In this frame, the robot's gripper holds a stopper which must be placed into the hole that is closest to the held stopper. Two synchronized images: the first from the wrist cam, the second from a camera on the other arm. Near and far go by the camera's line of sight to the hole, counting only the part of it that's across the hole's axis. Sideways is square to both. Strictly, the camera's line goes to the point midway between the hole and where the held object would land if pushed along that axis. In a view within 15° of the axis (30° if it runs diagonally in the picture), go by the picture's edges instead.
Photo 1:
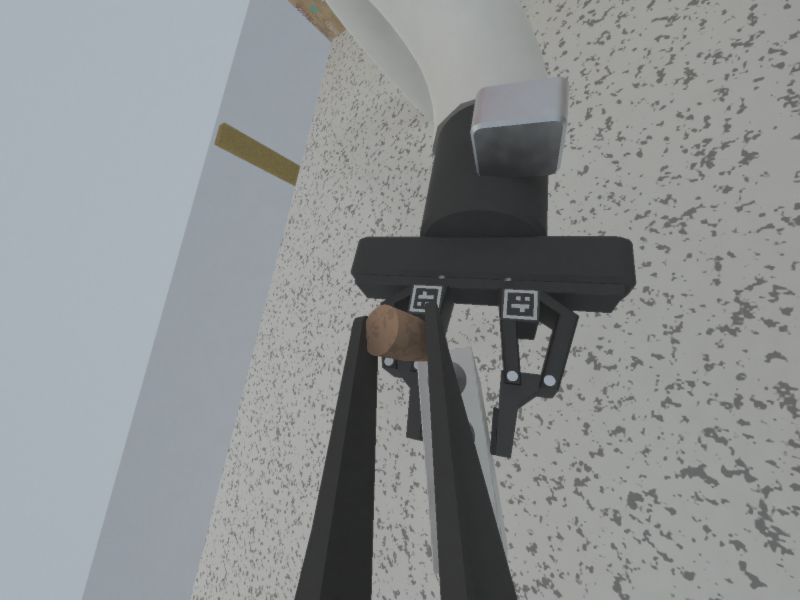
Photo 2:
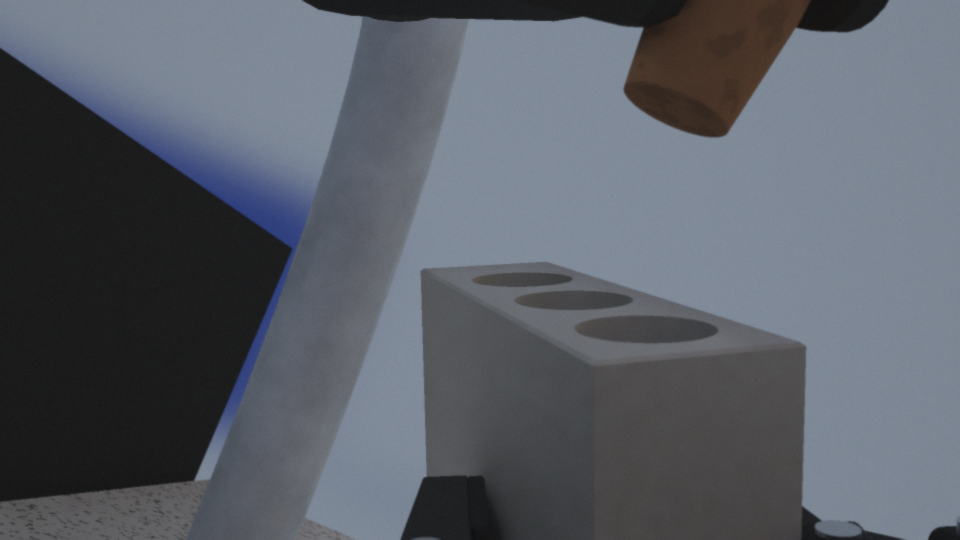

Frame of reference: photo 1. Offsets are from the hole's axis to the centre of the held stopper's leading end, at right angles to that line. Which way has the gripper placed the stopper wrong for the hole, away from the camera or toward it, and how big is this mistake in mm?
Away from the camera, 5.8 mm.
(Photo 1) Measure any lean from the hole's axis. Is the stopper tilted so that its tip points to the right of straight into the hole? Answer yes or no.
yes
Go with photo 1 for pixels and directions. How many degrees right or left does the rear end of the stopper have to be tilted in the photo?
28.1° right.
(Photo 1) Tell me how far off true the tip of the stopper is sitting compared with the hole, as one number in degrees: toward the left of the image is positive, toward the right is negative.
-28.1°
